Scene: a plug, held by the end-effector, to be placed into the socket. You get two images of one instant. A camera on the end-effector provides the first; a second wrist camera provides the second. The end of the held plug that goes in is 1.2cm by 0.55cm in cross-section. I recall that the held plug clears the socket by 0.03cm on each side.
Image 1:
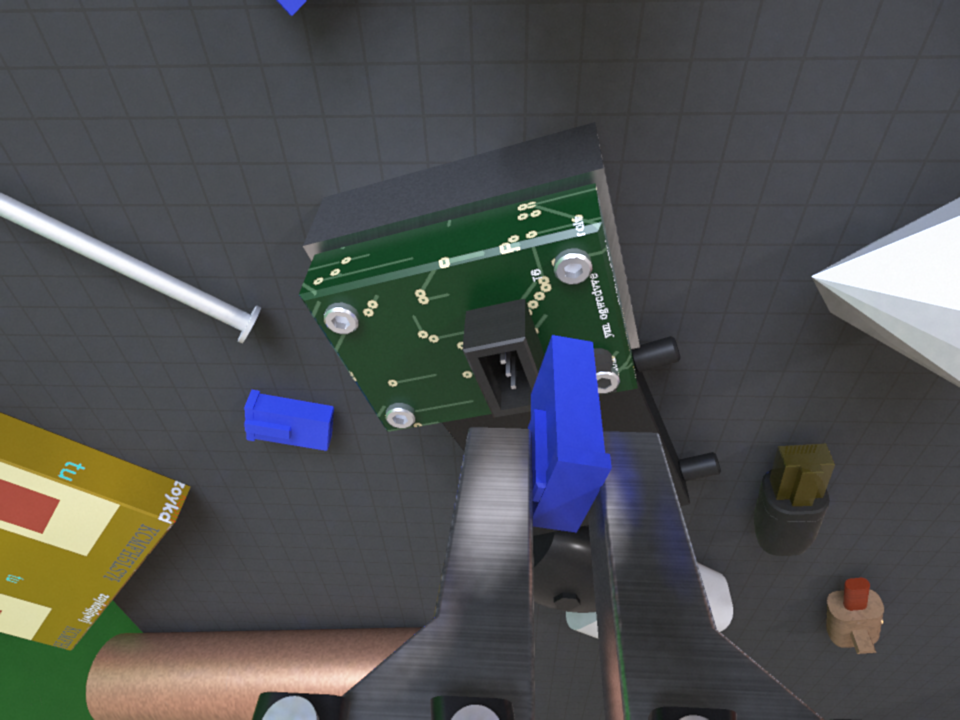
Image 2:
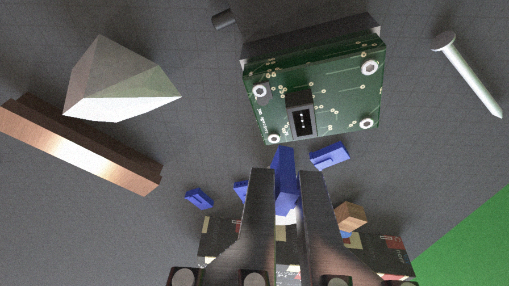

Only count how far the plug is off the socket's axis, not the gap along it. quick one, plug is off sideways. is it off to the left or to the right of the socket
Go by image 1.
to the right
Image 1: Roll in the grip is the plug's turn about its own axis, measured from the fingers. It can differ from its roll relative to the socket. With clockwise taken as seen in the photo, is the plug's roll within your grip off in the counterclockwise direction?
No
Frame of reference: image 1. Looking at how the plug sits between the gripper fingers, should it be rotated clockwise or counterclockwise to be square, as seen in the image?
Counterclockwise
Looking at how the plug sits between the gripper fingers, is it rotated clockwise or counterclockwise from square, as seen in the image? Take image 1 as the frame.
Clockwise
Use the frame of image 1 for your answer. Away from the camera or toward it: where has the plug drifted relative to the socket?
Toward it
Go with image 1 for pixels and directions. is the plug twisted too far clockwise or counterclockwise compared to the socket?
clockwise
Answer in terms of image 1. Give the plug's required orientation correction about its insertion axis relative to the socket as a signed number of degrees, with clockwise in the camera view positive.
-28°
